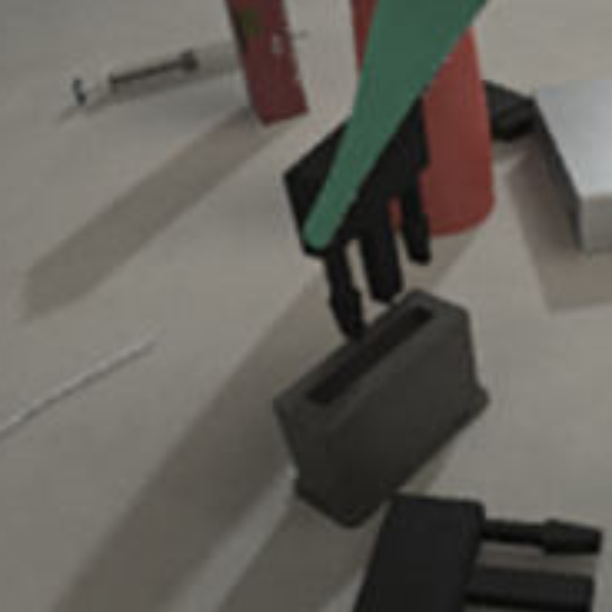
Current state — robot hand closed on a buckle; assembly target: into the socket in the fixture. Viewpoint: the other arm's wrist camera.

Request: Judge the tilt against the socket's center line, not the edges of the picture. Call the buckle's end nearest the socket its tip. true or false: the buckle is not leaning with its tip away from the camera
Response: false
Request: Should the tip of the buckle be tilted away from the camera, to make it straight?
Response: No
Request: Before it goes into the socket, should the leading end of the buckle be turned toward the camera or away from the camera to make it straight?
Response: toward
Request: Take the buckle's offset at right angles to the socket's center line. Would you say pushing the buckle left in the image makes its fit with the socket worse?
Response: No
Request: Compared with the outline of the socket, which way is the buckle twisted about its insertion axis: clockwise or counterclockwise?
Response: It's twisted counterclockwise.
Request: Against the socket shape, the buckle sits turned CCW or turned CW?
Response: CCW
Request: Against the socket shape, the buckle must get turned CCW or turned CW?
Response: CW
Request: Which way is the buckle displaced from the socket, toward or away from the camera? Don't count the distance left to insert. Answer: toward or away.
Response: away
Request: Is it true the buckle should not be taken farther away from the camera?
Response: Yes
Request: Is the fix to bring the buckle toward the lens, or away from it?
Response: Toward the lens, 15.3 mm.
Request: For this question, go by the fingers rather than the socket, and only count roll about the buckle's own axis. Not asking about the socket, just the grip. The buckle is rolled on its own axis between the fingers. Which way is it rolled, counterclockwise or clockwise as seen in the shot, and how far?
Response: Clockwise, 11°
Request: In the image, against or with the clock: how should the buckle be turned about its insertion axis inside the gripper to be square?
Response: against the clock
